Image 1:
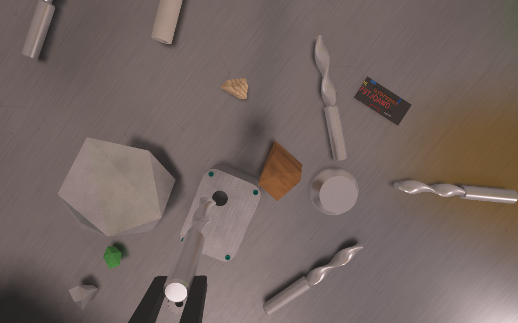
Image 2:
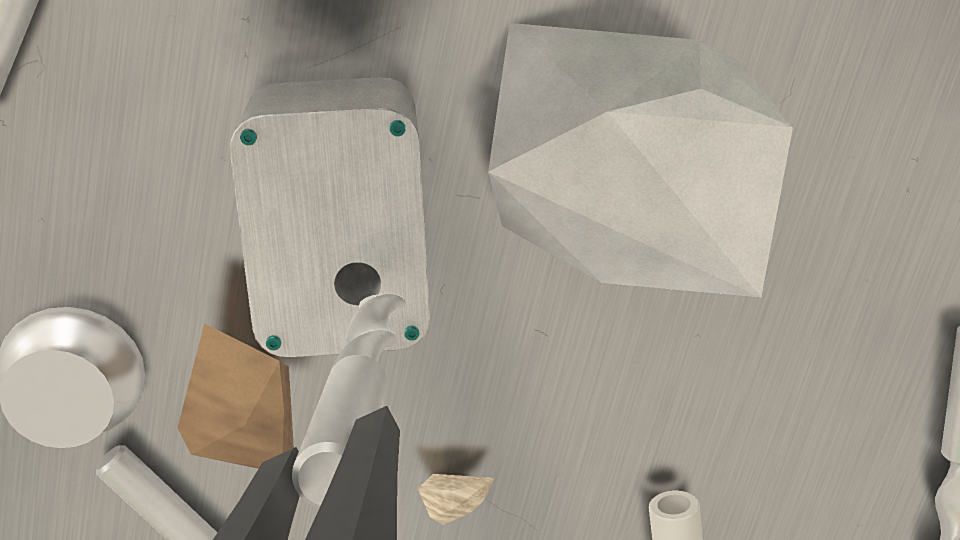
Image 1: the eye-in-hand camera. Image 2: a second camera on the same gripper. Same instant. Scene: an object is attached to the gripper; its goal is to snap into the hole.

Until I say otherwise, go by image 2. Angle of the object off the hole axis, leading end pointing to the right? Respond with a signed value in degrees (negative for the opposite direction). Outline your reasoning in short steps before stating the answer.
Leading end at x=382, y=304
50 mm back along its center line: x=363, y=364
If it were straight, that would be at x=382, y=394
The difference has a component of 19.7 px to the left
At about 4.49 px/mm, that's 19.7 / 4.49 = 4.4 mm
Its rear end leans asin(4.4 / 50) = 5° that way, so its leading end points to the right
=> 5
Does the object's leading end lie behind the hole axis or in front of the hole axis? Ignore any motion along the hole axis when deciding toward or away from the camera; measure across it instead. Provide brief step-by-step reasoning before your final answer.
Image 2: leading end at x=382, y=304, hole at x=357, y=283
Image 1: leading end at x=208, y=201, hole at x=219, y=198
Let g be the gap along the axis, d the offset away from image 2's camera, and s the offset to the right in image 2
s ≈ 6.9 mm
In image 2 it looks 5.0 mm out along the axis: 0.39 g + 0.92 d - 0.03 s = 5.0
In image 1 it looks 5.9 mm out along the axis: 0.24 g - 0.97 d - 0.01 s = 5.9
Solving: g = 17.6 mm, d = -1.8 mm
=> In front
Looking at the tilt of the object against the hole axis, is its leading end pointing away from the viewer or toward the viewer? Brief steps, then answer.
If it were straight, the object would be seen about 24° from end-on
It's seen about 16° from end-on
Its rear end leans 24 - 16 = 8° toward the viewer, so its leading end points away from the viewer
=> Away
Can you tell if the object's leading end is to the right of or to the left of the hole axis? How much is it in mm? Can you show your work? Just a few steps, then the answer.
Leading end at x=382, y=304, hole at x=357, y=283
Gap along the axis ≈ 17.6 mm
Pushed straight in, it lands at x=382, y=278
Its miss has a component of 24.7 px to the right
Scale that way ≈ 3.58 px/mm
Offset = 24.7 / 3.58 = 6.9 mm
=> Right, 6.9 mm
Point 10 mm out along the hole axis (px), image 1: x=218, y=201
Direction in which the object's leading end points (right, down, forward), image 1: [-0.02, -0.27, 0.96]
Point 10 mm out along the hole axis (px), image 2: x=356, y=298
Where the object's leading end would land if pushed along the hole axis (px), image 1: x=211, y=196
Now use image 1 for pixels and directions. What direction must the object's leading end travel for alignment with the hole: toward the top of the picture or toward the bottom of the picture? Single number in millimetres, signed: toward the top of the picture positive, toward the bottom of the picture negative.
-1.7
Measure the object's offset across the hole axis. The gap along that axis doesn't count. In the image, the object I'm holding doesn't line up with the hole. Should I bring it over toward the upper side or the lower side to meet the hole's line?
lower
